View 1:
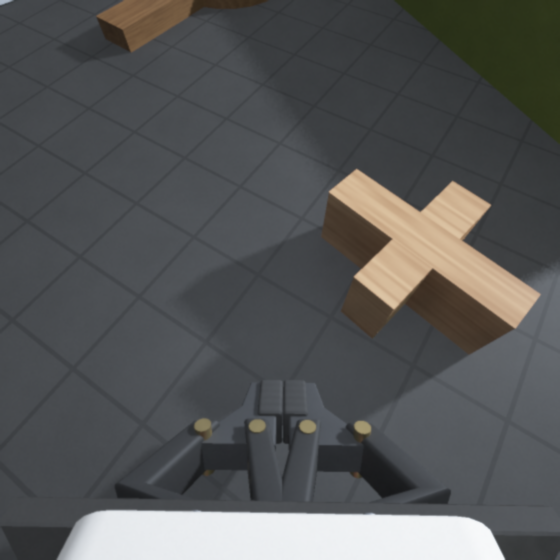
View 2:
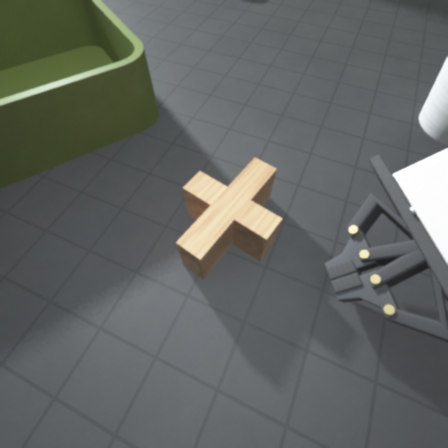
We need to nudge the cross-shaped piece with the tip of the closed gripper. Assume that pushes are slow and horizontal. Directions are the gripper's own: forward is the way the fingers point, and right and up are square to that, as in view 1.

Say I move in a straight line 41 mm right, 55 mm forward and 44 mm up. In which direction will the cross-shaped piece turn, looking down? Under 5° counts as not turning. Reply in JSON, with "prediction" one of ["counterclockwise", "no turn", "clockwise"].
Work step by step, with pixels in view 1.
The push goes from (282, 394) to (380, 226).
In view 1, it goes mostly up.
The center of mass is at (412, 260).
The push's line passes left of the center of mass.
Pushing up, left of the center of mass, turns it clockwise.
Answer: {"prediction": "clockwise"}
